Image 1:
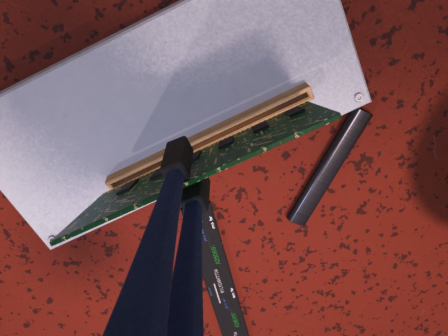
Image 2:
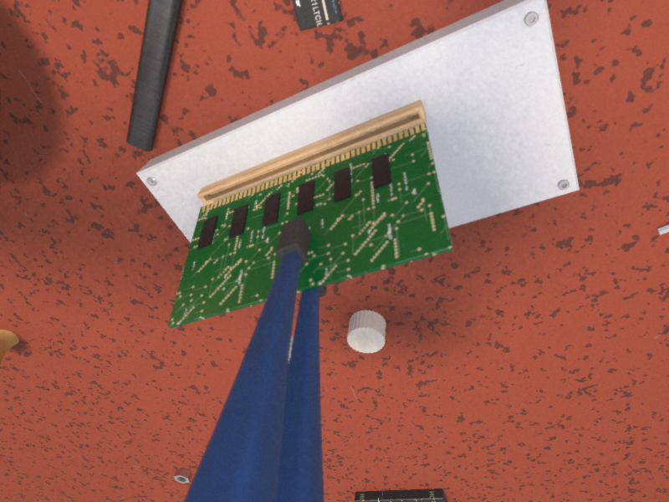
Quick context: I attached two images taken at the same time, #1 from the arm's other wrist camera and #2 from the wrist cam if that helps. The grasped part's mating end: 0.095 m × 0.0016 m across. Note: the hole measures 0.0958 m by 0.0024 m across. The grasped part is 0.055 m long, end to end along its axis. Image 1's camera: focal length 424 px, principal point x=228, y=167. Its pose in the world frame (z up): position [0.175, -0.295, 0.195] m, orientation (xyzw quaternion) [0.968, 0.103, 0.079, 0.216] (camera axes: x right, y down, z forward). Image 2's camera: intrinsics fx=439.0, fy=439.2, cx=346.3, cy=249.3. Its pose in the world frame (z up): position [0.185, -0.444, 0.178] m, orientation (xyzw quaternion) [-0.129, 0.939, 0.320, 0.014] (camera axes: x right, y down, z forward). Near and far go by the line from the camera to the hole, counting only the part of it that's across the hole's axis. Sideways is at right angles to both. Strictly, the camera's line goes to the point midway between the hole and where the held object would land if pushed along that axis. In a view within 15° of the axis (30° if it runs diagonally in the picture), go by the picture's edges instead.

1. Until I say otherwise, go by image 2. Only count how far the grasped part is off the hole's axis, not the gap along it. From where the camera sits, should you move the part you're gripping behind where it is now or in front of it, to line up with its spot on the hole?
Behind

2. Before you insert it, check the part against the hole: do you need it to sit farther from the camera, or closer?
Farther

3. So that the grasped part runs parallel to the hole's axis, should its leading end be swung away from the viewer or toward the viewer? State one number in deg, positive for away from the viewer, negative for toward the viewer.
+10

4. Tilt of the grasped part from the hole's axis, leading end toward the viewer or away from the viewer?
toward

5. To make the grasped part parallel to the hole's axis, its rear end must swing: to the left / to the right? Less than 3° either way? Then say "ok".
left

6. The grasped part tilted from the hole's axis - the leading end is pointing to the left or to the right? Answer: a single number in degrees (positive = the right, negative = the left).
-12

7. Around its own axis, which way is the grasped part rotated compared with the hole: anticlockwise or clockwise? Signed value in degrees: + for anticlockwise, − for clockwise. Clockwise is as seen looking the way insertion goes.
-1

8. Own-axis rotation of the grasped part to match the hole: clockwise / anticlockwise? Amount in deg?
anticlockwise, 1°
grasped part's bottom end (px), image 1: x=203, y=150
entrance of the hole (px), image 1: x=207, y=141
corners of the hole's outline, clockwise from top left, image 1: x=113, y=183, x=303, y=93, x=305, y=98, x=116, y=187
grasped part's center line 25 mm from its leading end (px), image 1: x=198, y=161
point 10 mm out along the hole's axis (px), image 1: x=209, y=150
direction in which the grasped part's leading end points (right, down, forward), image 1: [0.01, -0.21, 0.98]
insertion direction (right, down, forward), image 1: [-0.11, -0.43, 0.89]
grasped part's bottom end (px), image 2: x=303, y=169
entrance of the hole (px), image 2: x=301, y=161
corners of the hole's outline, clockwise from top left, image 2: x=205, y=196, x=413, y=114, x=415, y=120, x=208, y=200
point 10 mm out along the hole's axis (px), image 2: x=296, y=173
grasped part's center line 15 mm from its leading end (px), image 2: x=301, y=197
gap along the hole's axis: 0.008 m
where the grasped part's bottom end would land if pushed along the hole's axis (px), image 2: x=307, y=160
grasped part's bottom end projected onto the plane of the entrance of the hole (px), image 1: x=202, y=143
